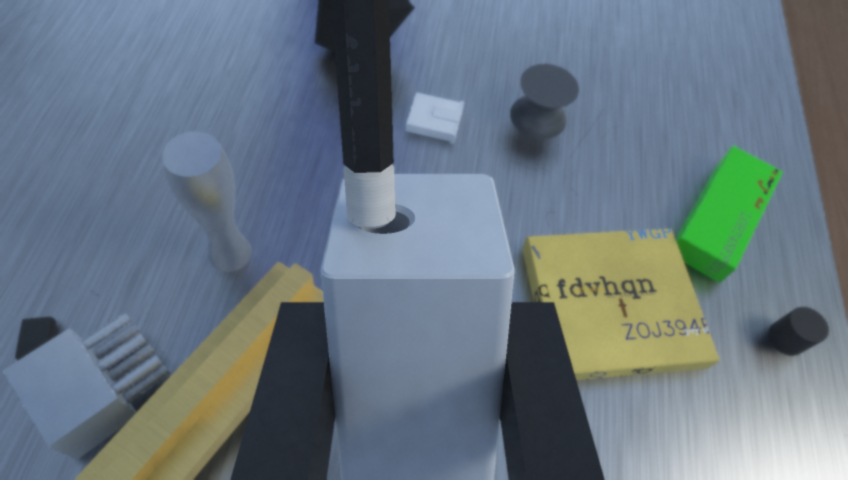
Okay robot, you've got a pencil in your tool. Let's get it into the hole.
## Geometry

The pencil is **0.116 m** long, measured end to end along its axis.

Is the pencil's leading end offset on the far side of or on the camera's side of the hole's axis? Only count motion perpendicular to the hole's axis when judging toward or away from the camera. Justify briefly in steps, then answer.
Leading end at [371, 219], hole at [384, 217]
Gap along the axis ≈ 0.2 mm
Pushed straight in, it lands at [371, 220]
Its miss has a component of 2.2 px towards the camera
Scale that way ≈ 2.59 px/mm
Offset = 2.2 / 2.59 = 0.8 mm
=> camera's side
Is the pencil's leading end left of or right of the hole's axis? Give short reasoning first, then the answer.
Leading end at [371, 219], hole at [384, 217]
Gap along the axis ≈ 0.2 mm
Pushed straight in, it lands at [371, 220]
Its miss has a component of 13.2 px left
Scale that way ≈ 5.2 px/mm
Offset = 13.2 / 5.2 = 2.5 mm
=> left
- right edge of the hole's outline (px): [409, 217]
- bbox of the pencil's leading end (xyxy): [352, 210, 390, 228]
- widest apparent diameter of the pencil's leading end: 38 px
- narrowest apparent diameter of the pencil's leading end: 18 px
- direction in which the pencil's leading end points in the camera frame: [0.01, 0.87, 0.50]
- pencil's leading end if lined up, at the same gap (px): [384, 216]
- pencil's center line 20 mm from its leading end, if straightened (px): [367, 120]
